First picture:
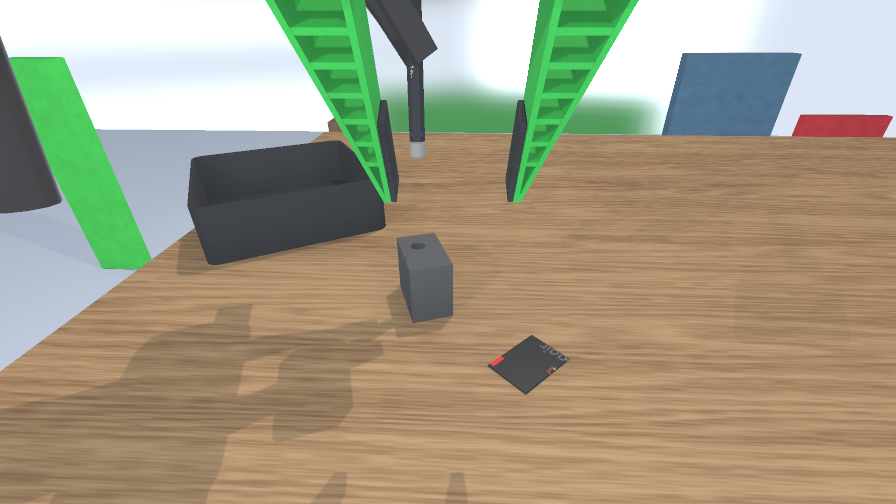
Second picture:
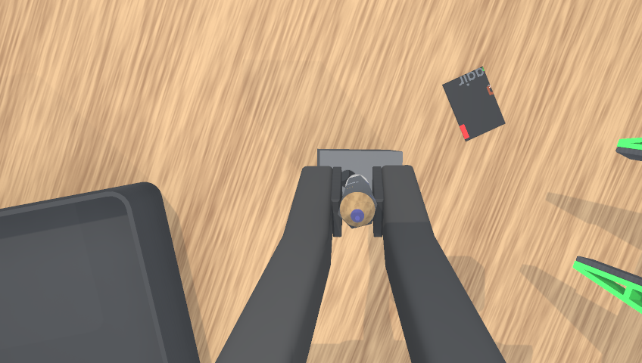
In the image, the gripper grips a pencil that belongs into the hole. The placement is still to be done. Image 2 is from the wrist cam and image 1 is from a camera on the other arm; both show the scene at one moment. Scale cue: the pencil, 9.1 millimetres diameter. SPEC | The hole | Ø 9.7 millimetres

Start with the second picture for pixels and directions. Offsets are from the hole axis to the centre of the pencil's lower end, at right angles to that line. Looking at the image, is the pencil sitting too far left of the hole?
Yes
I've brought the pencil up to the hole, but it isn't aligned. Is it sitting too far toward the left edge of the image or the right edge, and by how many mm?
The left edge, 2 mm
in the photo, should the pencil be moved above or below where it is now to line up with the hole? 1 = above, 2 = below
2
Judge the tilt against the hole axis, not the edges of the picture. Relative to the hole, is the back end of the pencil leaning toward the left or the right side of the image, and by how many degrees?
Toward the left side, 7 degrees
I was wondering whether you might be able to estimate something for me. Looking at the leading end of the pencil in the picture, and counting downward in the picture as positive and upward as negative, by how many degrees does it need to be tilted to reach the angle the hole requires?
-2°
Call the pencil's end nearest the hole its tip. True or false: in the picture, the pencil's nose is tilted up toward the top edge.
False
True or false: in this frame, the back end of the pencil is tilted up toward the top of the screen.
True
